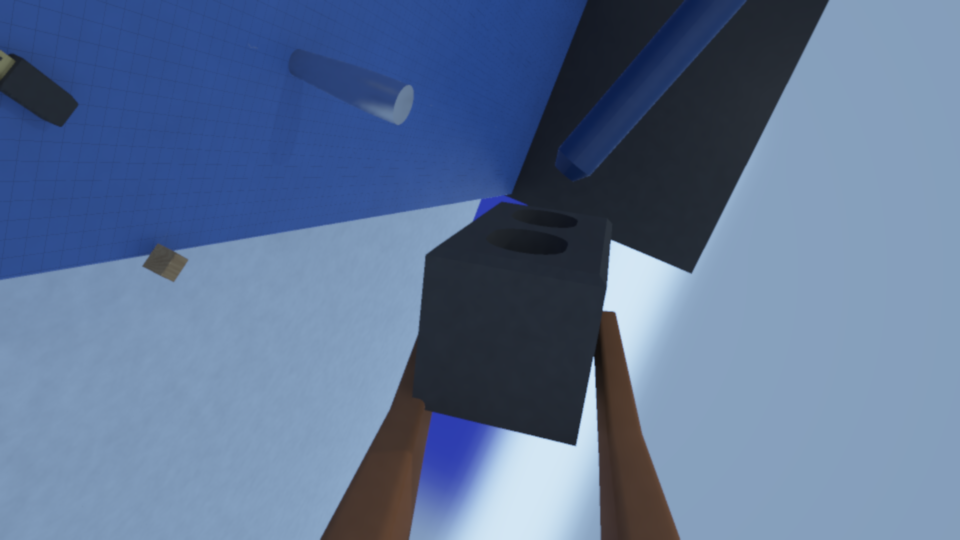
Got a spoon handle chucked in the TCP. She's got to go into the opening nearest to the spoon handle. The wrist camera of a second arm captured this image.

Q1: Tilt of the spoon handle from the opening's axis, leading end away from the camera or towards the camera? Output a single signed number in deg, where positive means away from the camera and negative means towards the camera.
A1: 2

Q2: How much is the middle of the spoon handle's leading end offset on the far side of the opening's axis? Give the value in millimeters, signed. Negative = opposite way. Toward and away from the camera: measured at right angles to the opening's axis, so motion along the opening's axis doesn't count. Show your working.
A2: Leading end at (564, 172), opening at (545, 218)
Gap along the axis ≈ 13.7 mm
Pushed straight in, it lands at (556, 223)
Its miss has a component of 3.4 px towards the camera
Scale that way ≈ 0.68 px/mm
Offset = 3.4 / 0.68 = 5.0 mm
So: -5.0

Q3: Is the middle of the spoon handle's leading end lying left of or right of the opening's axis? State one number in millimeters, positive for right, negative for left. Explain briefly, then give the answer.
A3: Leading end at (564, 172), opening at (545, 218)
Gap along the axis ≈ 13.7 mm
Pushed straight in, it lands at (556, 223)
Its miss has a component of 12.3 px right
Scale that way ≈ 3.64 px/mm
Offset = 12.3 / 3.64 = 3.4 mm
So: 3.4
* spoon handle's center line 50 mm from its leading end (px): (708, 8)
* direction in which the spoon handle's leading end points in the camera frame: [-0.62, 0.71, 0.33]
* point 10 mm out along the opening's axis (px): (550, 182)
